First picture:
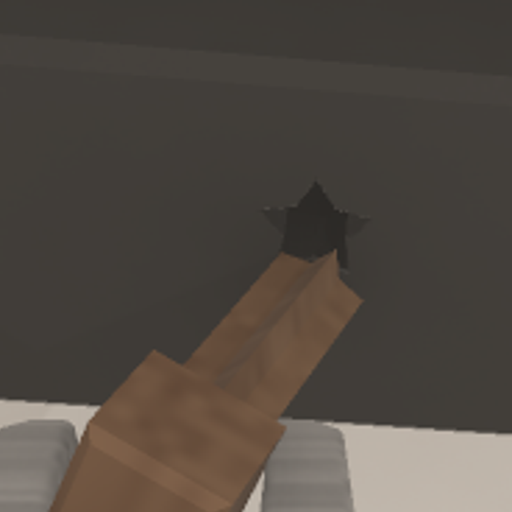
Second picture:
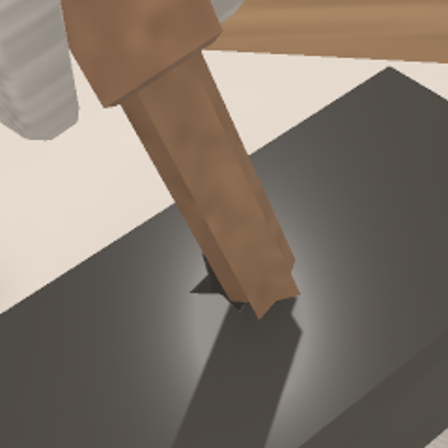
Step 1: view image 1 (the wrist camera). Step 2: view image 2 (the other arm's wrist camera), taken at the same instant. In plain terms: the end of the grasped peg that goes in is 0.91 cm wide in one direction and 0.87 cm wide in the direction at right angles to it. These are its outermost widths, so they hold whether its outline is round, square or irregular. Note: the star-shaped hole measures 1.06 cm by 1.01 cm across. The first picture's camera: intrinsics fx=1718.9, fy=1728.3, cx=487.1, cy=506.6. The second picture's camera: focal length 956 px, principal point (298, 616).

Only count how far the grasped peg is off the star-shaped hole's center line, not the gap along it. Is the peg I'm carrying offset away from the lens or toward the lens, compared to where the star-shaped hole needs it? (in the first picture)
It's offset away from the lens.

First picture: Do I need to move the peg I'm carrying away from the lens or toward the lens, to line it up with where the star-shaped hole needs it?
I need to move it toward the lens.

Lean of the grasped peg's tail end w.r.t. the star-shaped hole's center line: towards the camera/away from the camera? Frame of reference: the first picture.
towards

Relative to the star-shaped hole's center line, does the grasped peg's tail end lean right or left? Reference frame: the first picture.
left

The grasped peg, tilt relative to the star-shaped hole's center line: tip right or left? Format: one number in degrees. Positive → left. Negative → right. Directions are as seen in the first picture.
-15.5

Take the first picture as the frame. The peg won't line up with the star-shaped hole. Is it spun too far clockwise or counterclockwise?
It's spun 20.6° too far clockwise.

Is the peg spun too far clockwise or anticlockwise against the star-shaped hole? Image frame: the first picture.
clockwise
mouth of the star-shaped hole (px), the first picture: (314, 230)
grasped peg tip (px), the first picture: (316, 288)
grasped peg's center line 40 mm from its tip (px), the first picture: (155, 492)
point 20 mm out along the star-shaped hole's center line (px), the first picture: (299, 364)
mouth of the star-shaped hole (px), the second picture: (234, 277)
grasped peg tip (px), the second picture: (267, 287)
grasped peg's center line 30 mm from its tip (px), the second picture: (151, 58)
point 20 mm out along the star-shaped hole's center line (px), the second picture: (221, 125)
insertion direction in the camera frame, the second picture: [0.01, 0.47, 0.88]
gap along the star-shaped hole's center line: 2 mm
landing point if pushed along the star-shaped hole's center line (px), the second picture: (267, 298)
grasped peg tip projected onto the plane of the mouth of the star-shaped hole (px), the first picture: (317, 277)

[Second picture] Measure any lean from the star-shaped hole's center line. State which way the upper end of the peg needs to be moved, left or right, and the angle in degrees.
Right, 18.8 degrees

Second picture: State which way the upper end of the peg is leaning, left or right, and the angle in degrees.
Left, 18.8 degrees
